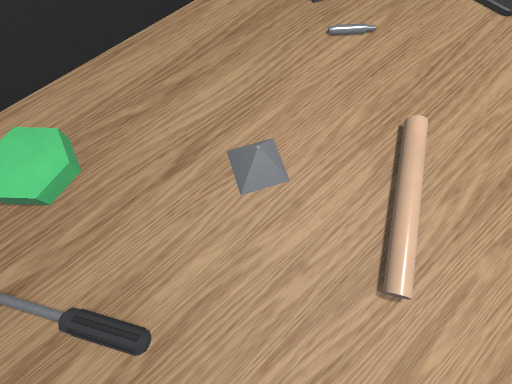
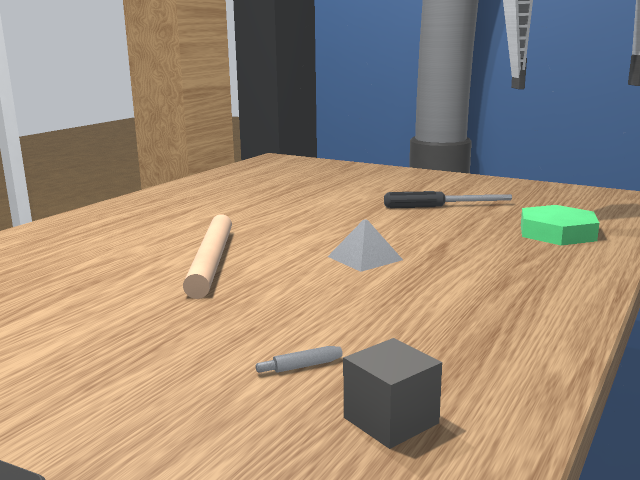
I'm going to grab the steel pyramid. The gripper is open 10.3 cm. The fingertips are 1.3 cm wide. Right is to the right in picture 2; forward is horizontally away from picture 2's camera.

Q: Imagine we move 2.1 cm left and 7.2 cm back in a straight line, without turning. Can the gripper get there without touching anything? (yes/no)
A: yes
